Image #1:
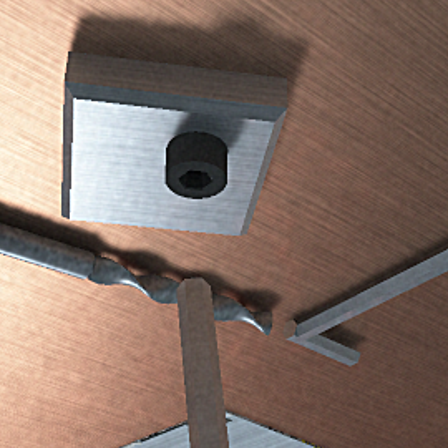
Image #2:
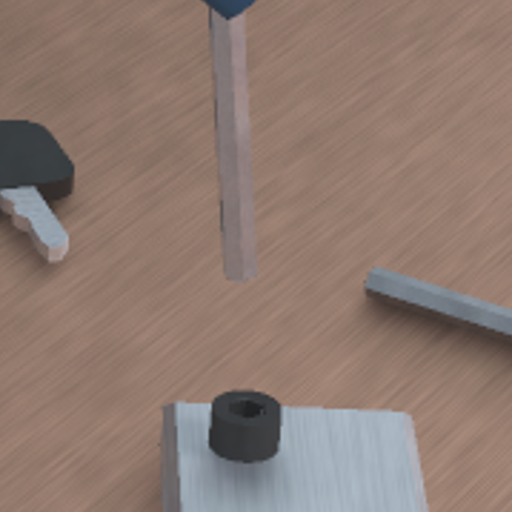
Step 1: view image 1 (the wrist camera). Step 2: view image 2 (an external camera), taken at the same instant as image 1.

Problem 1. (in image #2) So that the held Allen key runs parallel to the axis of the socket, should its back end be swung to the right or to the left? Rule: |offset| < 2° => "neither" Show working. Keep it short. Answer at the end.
Tip at [240, 276]
30 mm back along its center line: [229, 70]
If it were straight, that would be at [257, 78]
The difference has a component of 28.5 px to the left
At about 7.46 px/mm, that's 28.5 / 7.46 = 3.8 mm
Its back end leans asin(3.8 / 30) = 7° that way, so its tip points to the right
Answer: Right
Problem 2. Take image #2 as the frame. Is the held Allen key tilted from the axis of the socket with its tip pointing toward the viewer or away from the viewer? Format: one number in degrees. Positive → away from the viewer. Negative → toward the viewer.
-5
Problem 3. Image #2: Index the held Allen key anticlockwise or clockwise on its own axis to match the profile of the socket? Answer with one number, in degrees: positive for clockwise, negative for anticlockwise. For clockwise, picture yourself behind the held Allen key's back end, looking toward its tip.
9
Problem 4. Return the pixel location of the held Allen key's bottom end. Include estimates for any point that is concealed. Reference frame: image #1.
[193, 285]
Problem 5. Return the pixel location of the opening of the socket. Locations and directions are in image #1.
[196, 180]
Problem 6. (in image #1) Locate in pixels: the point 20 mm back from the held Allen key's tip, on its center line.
[205, 407]
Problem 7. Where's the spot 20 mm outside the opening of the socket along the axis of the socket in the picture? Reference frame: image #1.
[192, 288]
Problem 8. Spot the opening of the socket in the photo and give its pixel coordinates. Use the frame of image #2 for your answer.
[246, 407]
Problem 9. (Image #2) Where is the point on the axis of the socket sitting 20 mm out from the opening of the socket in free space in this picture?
[257, 282]
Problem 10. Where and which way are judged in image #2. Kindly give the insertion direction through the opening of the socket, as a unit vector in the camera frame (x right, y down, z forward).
[-0.07, 0.87, 0.49]
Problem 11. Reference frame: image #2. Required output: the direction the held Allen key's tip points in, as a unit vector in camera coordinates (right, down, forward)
[0.05, 0.91, 0.41]
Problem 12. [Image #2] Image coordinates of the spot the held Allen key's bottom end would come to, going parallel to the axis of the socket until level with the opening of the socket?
[229, 407]
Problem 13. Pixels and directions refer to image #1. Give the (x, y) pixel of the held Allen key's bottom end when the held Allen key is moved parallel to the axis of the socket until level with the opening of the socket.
[197, 171]
